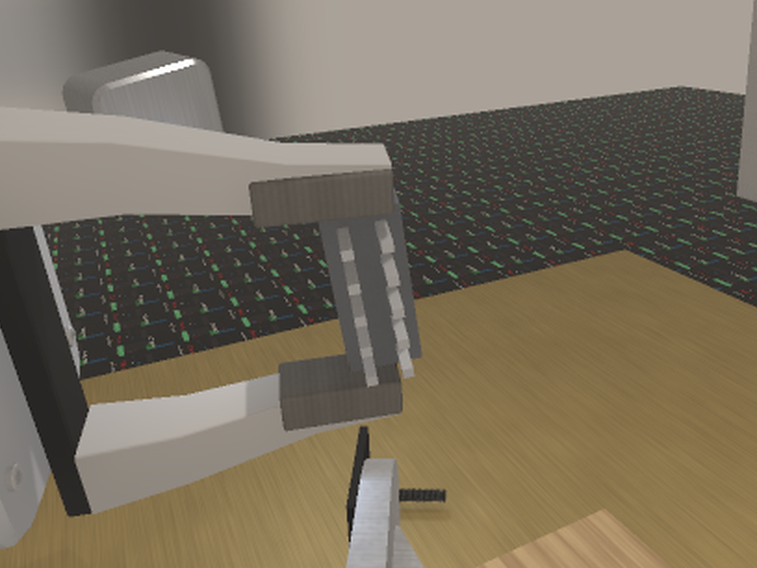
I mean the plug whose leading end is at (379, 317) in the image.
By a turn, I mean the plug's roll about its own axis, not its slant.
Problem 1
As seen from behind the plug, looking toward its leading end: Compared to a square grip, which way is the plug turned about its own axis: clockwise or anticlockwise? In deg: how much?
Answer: clockwise, 6 degrees

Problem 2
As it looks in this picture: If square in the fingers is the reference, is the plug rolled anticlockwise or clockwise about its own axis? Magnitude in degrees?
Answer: anticlockwise, 6 degrees

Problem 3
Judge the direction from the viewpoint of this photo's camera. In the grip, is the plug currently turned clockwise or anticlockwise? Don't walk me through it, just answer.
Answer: anticlockwise
